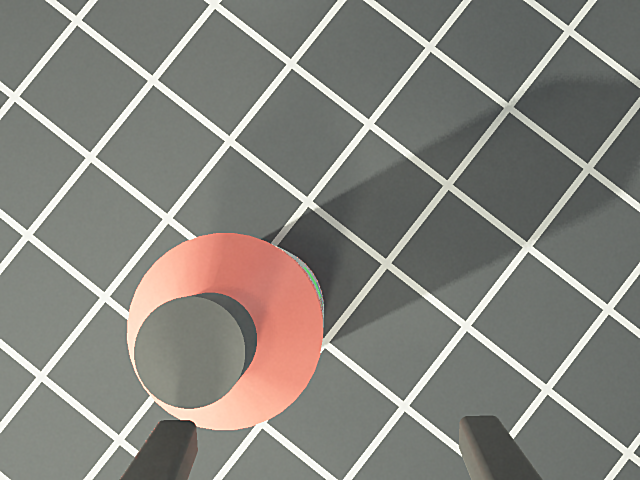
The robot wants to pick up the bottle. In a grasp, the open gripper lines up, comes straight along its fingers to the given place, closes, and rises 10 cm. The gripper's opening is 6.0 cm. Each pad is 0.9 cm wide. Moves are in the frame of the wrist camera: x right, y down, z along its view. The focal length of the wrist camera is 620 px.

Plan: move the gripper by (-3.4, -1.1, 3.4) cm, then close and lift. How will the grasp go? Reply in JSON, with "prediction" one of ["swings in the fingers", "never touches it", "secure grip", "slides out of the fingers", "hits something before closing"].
{"prediction": "secure grip"}
